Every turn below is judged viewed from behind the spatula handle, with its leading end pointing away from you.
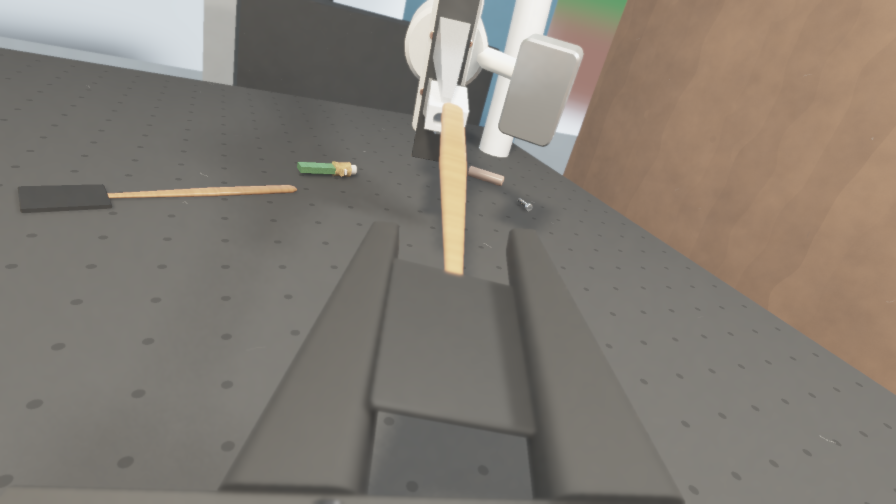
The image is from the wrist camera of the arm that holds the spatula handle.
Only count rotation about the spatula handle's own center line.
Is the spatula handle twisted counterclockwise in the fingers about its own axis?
no
